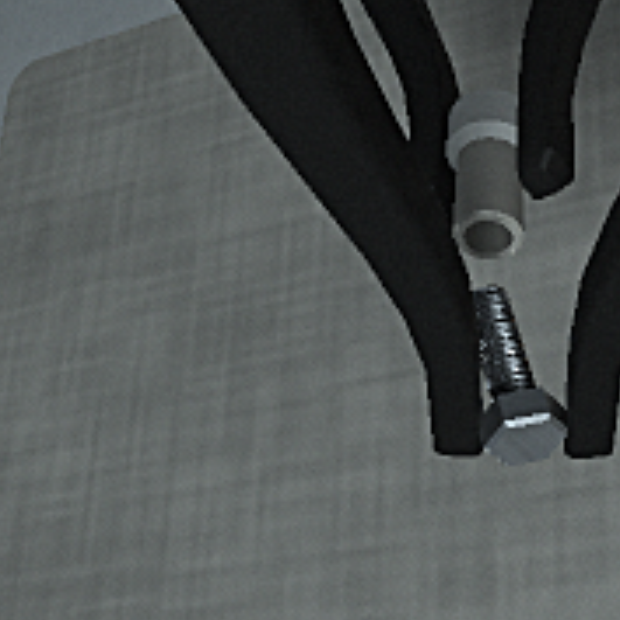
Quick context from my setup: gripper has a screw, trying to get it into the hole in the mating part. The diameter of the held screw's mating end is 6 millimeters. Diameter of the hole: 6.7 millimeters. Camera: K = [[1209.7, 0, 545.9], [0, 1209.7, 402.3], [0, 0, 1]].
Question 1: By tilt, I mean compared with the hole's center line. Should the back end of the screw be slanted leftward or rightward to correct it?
It should be slanted leftward.
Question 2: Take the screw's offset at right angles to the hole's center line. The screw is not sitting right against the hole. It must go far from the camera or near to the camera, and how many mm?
Near to the camera, by 2 mm.
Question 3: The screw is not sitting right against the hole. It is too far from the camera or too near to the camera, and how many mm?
Too far from the camera, by 2 mm.
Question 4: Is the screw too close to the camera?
No.
